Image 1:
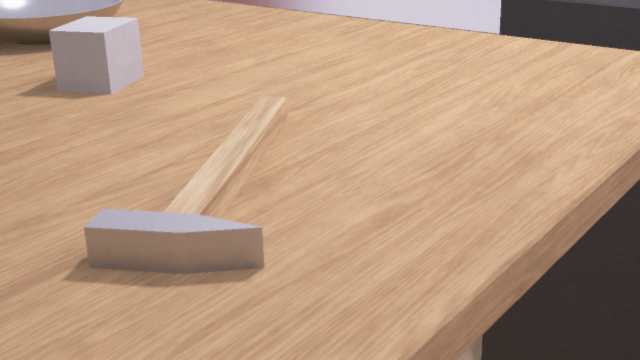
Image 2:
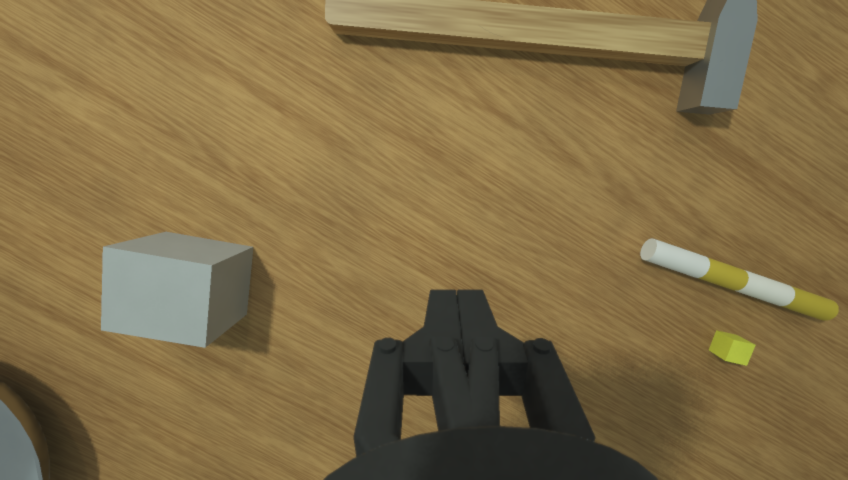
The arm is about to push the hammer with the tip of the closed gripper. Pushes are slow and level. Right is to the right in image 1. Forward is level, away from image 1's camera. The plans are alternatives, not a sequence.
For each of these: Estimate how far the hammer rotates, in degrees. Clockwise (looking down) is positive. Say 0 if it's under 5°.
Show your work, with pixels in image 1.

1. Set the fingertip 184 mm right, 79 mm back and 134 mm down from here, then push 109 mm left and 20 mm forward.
Center of mass: (175, 227)
Path: (318, 160) to (152, 153)
Looking along the push, its line passes 99 mm right of the center of mass.
Pushing on the right turns it counterclockwise.
Answer: -34

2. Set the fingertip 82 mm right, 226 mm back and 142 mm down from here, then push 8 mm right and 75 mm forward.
Center of mass: (175, 227)
Path: (103, 290) to (149, 223)
Looking along the push, its line passes 19 mm left of the center of mass.
Pushing on the left turns it clockwise.
Answer: 45

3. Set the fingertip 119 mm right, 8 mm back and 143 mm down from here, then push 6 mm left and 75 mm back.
Center of mass: (175, 227)
Path: (228, 139) to (206, 178)
The line of the push goes through the center of mass.
That leaves almost no lever to turn it.
Answer: 0
